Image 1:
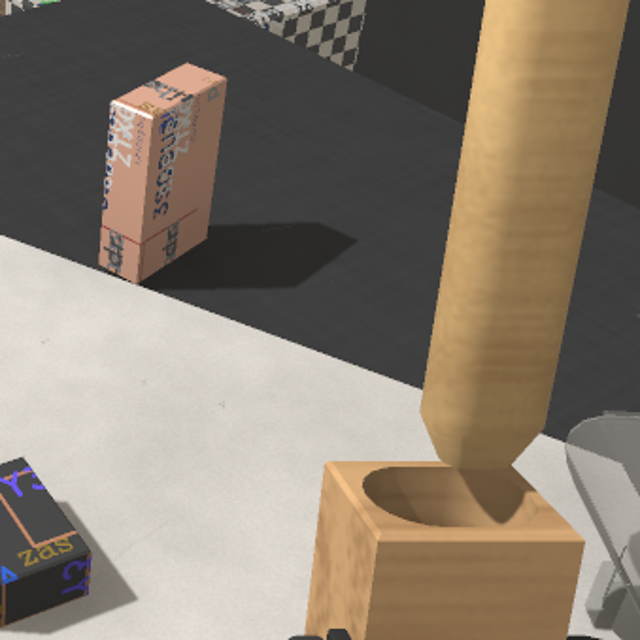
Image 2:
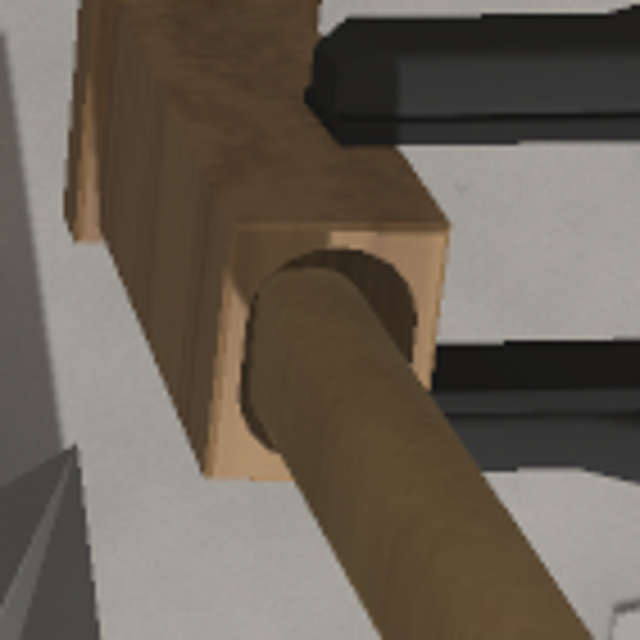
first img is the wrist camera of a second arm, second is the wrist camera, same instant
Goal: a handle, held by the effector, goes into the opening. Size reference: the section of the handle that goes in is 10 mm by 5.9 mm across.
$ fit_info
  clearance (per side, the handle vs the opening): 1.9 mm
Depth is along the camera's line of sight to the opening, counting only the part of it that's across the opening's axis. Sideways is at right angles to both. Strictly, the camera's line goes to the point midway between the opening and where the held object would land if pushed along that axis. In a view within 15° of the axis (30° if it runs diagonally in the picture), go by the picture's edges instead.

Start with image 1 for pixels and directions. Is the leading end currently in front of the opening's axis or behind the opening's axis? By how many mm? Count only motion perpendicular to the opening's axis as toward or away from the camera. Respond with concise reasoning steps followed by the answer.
Image 1: leading end at x=474, y=458, opening at x=448, y=495
Image 2: leading end at x=287, y=318, opening at x=327, y=357
Let g be the gap along the axis, d the offset away from image 1's camera, and s the offset to the right in image 1
s ≈ 1.5 mm
In image 1 it looks 3.5 mm out along the axis: 0.88 g + 0.47 d = 3.5
In image 2 it looks -2.9 mm out along the axis: 0.51 g - 0.73 d - 0.45 s = -2.9
Solving: g = 1.7 mm, d = 4.2 mm
So: Behind, 4.2 mm

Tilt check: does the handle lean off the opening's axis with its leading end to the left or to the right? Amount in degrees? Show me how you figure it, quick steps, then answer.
Leading end at x=474, y=458
30 mm back along its center line: x=534, y=123
If it were straight, that would be at x=527, y=119
The difference has a component of 7.3 px to the right
At about 14.35 px/mm, that's 7.3 / 14.35 = 0.5 mm
Its back end leans asin(0.5 / 30) = 1° that way, so its leading end points to the left
So: Left, 1°

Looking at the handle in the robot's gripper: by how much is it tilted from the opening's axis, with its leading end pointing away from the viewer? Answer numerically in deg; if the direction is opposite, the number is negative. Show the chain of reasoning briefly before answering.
If it were straight, the handle would be seen about 64° from end-on
It's seen about 62° from end-on
Its back end leans 64 - 62 = 2° toward the viewer, so its leading end points away from the viewer
So: 2

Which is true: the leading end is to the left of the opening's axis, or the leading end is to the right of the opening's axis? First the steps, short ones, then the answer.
Leading end at x=474, y=458, opening at x=448, y=495
Gap along the axis ≈ 1.8 mm
Pushed straight in, it lands at x=471, y=476
Its miss has a component of 20.1 px to the right
Scale that way ≈ 13.14 px/mm
Offset = 20.1 / 13.14 = 1.5 mm
So: Right
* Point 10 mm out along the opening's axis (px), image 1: x=464, y=387
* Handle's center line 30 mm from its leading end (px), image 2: x=460, y=603
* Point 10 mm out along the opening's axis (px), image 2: x=373, y=441
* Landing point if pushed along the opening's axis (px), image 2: x=279, y=304
